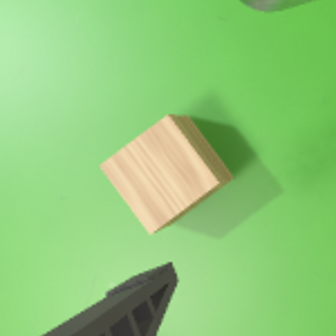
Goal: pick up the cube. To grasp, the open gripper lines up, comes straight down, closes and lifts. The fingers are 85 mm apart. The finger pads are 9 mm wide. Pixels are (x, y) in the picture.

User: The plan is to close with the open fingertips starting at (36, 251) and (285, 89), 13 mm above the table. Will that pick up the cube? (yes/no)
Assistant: yes
